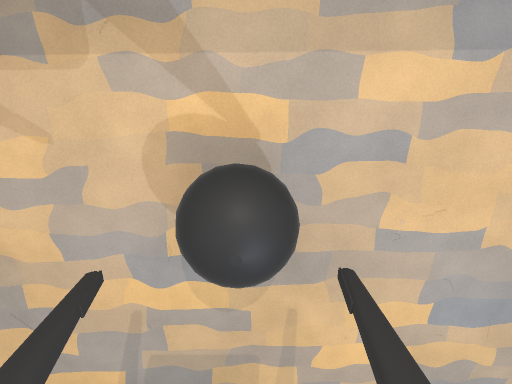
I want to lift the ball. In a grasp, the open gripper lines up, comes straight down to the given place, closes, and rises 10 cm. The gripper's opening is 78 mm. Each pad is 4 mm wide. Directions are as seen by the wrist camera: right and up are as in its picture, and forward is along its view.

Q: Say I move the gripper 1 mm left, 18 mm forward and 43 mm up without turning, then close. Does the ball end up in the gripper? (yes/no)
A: no

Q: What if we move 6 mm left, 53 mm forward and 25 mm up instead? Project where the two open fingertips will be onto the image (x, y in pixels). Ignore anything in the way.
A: (135, 196) and (300, 195)

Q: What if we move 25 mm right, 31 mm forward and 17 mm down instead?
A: (192, 298) and (380, 295)
